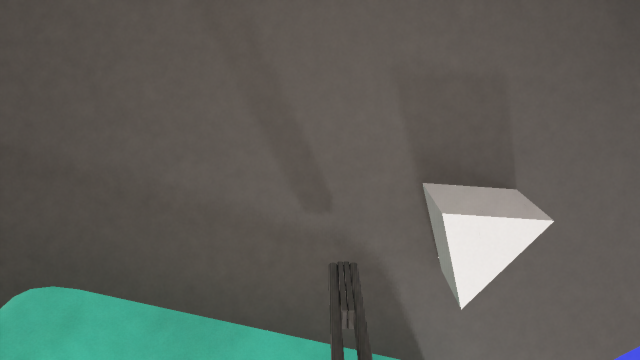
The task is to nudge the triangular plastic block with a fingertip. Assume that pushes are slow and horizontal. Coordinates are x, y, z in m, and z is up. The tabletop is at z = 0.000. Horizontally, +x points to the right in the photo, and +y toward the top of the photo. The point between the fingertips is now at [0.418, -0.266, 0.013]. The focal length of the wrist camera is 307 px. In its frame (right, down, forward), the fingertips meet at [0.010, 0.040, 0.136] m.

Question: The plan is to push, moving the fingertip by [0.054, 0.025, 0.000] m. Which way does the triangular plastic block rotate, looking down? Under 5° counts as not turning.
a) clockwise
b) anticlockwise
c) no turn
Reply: a
